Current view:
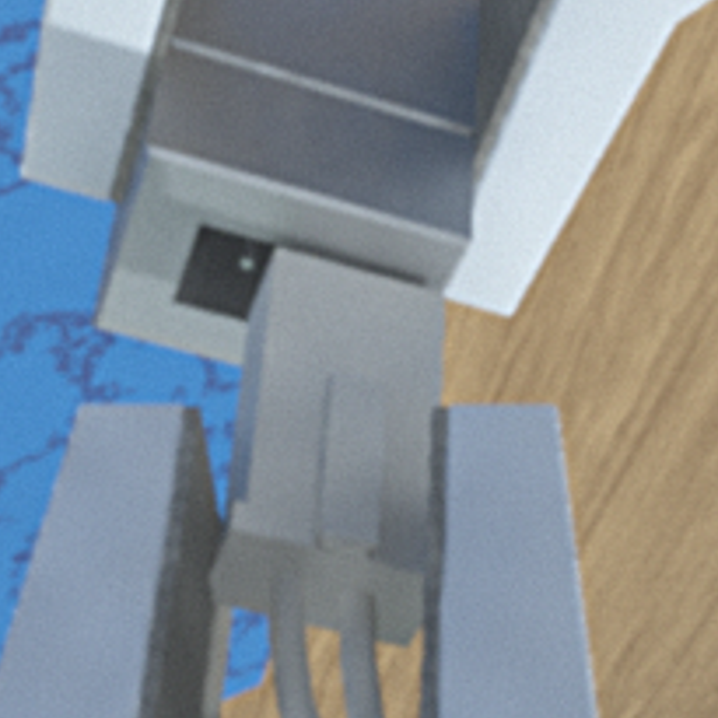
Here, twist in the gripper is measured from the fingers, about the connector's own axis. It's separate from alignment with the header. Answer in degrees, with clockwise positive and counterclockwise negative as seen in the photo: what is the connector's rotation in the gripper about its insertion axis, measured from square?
+22°

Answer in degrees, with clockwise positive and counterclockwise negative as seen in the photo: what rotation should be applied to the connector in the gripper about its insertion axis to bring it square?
-22°

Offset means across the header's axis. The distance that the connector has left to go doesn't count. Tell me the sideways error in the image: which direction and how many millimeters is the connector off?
Right, 4.7 mm

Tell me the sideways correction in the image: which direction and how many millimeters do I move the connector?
Left, 4.7 mm

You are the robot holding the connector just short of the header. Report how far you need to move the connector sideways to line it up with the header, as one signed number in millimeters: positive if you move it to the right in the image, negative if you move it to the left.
-4.7 mm
